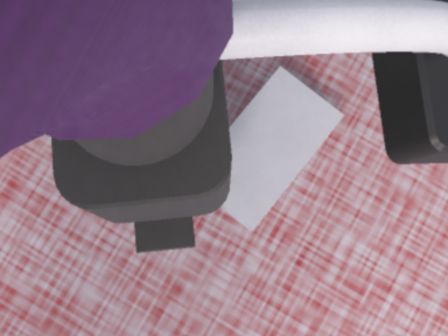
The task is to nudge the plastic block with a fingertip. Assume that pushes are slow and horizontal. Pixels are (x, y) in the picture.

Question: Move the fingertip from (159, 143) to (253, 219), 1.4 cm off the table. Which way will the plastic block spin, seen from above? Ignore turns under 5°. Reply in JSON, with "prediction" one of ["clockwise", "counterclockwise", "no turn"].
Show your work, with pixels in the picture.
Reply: In the picture, it goes mostly right.
The center of mass is at (265, 150).
The push's line passes below the center of mass.
Pushing right, below the center of mass, turns it counterclockwise.
Answer: {"prediction": "counterclockwise"}
